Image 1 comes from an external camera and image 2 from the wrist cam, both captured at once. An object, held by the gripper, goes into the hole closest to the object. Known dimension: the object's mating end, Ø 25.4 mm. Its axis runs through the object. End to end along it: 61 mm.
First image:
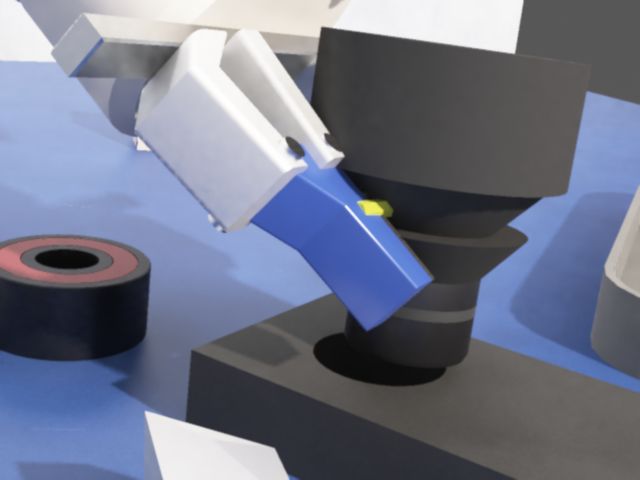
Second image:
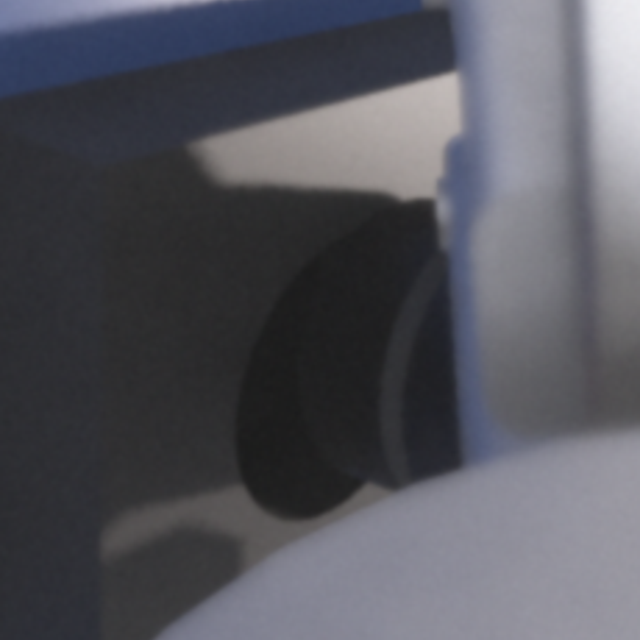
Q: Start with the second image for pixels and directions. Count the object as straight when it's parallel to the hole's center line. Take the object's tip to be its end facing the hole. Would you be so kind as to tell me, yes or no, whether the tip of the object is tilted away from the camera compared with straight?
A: Yes

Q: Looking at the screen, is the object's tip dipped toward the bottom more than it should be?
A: Yes

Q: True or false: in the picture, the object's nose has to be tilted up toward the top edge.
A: True

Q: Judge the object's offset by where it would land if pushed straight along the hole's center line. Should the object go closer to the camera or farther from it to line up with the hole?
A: Closer

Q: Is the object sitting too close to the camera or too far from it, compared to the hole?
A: Too far

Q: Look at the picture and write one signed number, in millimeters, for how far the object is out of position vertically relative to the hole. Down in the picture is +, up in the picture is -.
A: -5 mm

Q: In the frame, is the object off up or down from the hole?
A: up
